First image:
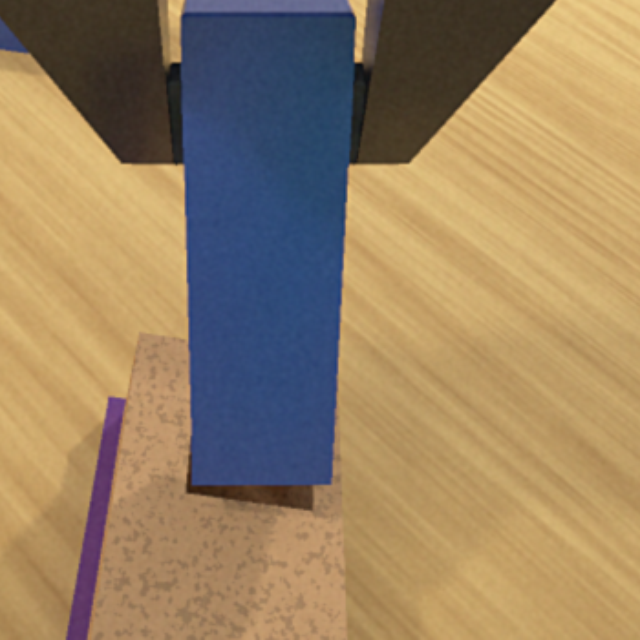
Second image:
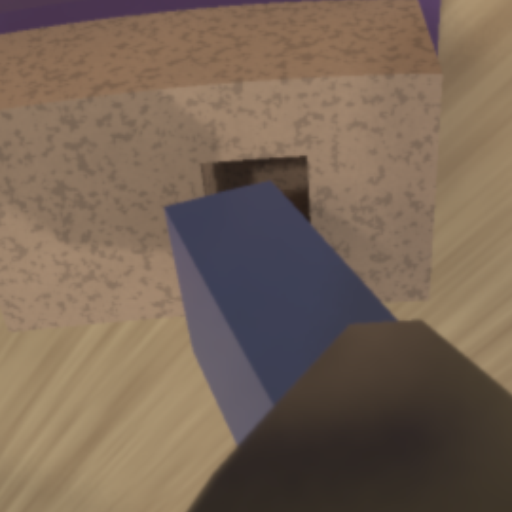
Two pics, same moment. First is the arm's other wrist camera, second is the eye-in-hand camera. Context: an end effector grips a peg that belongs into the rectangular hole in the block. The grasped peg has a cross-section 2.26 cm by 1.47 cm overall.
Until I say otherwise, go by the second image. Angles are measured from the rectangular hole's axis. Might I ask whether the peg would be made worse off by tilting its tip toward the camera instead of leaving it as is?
No

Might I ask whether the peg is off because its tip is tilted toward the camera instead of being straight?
No

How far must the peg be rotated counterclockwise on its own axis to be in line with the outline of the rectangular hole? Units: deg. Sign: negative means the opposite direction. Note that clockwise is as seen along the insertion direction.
-1

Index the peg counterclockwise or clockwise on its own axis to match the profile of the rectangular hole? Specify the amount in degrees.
Clockwise, 1°

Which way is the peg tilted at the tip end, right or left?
Left

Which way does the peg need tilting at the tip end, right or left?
Right

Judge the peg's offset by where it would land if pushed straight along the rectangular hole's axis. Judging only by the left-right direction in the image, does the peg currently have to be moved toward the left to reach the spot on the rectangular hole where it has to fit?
No

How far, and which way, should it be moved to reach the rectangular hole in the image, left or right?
4.2 mm right

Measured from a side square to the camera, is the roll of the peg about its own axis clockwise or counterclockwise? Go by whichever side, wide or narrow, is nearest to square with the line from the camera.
Clockwise

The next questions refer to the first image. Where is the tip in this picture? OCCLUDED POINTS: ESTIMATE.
[261, 457]

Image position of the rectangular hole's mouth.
[251, 464]

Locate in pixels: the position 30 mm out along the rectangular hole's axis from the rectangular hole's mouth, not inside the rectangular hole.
[289, 365]

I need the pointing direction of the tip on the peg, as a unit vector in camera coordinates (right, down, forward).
[0.00, 0.91, 0.42]

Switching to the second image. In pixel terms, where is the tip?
[228, 266]

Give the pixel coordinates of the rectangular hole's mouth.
[259, 225]

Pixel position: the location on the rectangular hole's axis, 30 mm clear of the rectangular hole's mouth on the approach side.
[256, 370]

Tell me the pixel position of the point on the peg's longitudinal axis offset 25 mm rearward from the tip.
[283, 354]

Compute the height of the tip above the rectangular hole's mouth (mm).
9.5 mm

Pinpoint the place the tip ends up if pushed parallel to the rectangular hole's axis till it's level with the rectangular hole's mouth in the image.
[231, 226]

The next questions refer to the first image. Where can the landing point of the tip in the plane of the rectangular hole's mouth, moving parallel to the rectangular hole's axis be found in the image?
[250, 485]
